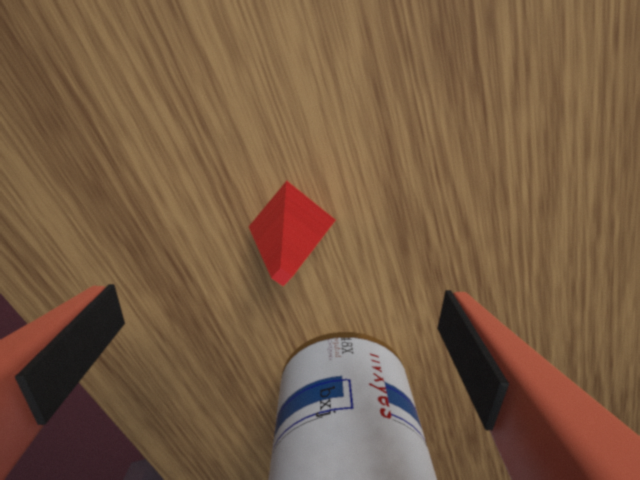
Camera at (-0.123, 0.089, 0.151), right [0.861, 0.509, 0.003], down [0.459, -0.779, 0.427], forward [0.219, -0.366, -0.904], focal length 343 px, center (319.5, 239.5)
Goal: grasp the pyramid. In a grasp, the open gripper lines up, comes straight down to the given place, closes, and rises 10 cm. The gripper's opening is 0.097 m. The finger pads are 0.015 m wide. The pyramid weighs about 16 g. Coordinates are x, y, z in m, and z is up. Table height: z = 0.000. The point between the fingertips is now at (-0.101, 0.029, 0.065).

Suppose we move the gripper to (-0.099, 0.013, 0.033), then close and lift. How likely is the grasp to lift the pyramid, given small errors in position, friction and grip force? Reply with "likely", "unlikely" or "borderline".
unlikely
